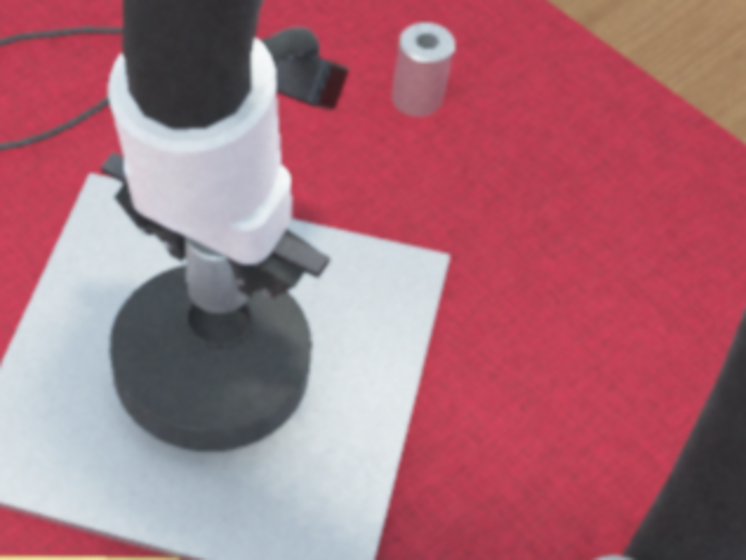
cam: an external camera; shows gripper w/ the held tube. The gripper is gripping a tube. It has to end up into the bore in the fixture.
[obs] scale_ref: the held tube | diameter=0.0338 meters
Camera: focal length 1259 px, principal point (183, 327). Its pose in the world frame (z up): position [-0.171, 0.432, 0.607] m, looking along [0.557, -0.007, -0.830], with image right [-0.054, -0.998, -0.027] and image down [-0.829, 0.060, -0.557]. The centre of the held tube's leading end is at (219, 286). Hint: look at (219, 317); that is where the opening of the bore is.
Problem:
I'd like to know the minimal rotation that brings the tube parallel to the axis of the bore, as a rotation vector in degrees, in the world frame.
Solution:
[1, 2, 0]
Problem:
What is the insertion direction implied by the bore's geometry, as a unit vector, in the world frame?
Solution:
[0.00, 0.00, -1.00]
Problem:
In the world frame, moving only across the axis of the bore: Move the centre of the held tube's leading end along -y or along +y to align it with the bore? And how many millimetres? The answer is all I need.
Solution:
+y, 0.3 mm
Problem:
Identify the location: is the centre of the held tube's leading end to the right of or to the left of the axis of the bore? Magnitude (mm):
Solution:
right, 0.3 mm
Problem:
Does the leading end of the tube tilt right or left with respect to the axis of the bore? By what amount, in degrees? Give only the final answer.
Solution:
right, 1°
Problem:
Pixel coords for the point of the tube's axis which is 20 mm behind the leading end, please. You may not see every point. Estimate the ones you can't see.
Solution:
(219, 265)
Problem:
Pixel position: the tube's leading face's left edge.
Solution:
(188, 286)
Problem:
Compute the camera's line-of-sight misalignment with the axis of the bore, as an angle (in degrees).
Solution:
34°
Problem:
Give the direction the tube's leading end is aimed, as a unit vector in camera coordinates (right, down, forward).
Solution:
[0.04, 0.53, 0.85]
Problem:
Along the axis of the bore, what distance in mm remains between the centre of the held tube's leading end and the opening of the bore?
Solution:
28.6 mm
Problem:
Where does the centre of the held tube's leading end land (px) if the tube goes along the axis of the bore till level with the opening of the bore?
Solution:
(219, 316)
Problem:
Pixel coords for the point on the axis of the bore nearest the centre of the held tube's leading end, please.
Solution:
(219, 286)
